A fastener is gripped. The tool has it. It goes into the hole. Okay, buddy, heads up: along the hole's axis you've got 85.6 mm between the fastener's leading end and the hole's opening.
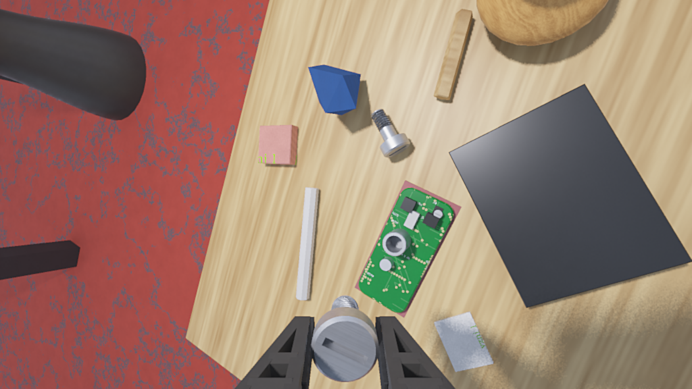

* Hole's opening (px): [394, 244]
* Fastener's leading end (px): [345, 307]
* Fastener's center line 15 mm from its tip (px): [345, 326]
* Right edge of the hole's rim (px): [402, 244]
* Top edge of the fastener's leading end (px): [345, 295]
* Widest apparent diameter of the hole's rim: 18 px
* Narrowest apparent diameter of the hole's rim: 17 px
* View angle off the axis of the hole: 17°
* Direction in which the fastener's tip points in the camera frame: [0.00, -0.05, 1.00]
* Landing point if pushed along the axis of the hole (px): [396, 257]
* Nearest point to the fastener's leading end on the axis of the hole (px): [341, 286]
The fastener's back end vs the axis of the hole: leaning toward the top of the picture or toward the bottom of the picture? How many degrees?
1° down
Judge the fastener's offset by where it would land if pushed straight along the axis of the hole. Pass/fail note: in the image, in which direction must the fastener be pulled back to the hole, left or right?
Left
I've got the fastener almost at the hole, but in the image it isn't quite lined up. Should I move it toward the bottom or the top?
top
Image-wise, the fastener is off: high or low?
Low
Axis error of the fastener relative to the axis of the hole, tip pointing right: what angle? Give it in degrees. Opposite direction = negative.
-21
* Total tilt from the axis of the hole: 21°
